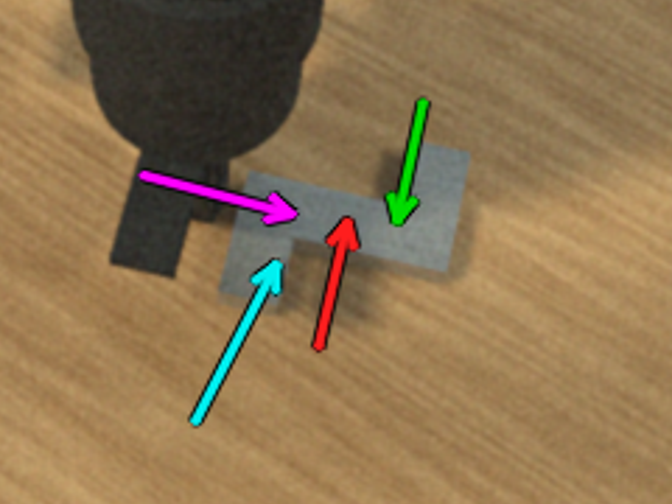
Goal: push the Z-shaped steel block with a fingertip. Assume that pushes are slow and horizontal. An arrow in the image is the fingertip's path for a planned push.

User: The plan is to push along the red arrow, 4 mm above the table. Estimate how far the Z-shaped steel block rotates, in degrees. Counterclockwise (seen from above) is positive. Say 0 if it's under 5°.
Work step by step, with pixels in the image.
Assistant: The push goes from [318, 346] to [347, 222].
In the image, it goes mostly up.
The center of mass is at [345, 227].
The push's line passes through the center of mass.
Pushing up, through the center of mass, slides it with almost no turn.
Answer: 0
